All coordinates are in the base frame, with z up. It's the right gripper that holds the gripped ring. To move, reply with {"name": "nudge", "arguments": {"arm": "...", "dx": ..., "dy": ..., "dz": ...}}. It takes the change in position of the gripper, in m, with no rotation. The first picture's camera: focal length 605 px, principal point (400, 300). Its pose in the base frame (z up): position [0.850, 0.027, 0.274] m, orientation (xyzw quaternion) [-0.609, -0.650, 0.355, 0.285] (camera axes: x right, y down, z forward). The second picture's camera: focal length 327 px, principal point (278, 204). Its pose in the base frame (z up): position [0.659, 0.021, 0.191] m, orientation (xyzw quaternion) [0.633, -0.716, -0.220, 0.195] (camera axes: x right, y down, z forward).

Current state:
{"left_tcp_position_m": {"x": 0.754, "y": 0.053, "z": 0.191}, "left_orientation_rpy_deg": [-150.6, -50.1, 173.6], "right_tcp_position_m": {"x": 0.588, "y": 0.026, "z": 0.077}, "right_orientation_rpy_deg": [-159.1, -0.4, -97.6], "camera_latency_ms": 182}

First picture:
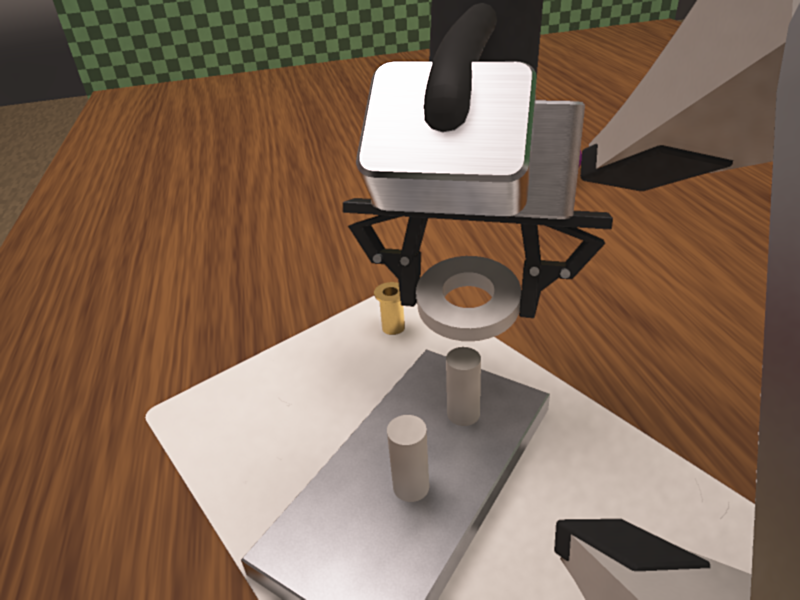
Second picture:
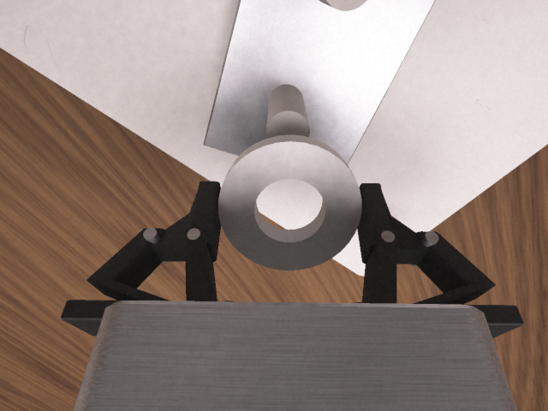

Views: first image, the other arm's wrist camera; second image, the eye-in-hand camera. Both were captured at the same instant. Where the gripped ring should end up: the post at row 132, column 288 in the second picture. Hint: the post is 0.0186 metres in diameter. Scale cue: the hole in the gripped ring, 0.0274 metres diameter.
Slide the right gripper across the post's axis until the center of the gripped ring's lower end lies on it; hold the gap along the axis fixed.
{"name": "nudge", "arguments": {"arm": "right", "dx": 0.022, "dy": -0.002, "dz": 0.000}}
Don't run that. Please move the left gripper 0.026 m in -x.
{"name": "nudge", "arguments": {"arm": "left", "dx": -0.026, "dy": 0.000, "dz": 0.000}}
